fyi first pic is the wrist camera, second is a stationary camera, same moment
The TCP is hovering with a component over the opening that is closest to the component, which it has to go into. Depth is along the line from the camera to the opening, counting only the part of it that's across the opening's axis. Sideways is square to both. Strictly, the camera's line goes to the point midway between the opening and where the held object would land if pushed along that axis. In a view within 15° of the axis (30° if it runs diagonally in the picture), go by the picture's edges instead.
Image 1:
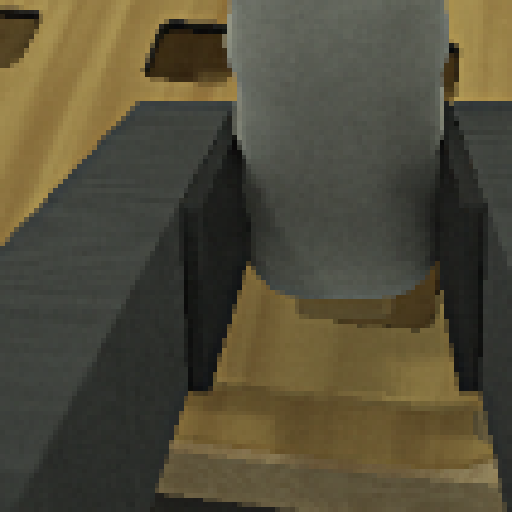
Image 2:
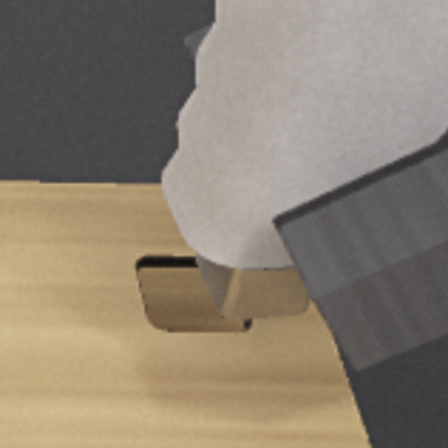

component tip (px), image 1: (344, 280)
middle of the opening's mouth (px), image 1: (384, 282)
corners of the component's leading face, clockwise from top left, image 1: (300, 244), (390, 245), (391, 318), (297, 317)
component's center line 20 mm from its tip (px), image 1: (342, 160)
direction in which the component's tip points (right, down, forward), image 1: [0.00, 0.74, 0.68]
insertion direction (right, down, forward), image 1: [0.00, 0.74, 0.68]
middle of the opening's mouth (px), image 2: (192, 293)
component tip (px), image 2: (249, 285)
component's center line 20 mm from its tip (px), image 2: (292, 166)
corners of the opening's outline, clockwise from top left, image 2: (134, 256), (231, 258), (253, 331), (152, 329)
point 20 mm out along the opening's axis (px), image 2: (229, 179)
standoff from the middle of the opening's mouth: 6.0 mm
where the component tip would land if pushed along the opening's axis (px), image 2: (237, 318)
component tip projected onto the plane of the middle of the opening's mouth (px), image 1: (345, 311)
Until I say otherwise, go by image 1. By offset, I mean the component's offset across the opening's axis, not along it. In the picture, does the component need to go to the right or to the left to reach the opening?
It needs to go to the right.
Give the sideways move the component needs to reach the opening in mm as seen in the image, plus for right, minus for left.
+4.5 mm
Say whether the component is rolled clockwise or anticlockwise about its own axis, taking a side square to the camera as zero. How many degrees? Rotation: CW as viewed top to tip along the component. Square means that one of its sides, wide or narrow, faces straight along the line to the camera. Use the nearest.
2 degrees clockwise
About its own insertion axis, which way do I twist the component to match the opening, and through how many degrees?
Clockwise, through 7 degrees.
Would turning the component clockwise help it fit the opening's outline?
Yes.
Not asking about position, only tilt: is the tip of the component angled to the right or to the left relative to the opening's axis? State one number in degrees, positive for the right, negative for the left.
0
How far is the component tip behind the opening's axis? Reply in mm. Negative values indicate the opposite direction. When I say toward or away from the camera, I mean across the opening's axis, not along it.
-4.3
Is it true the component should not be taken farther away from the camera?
No
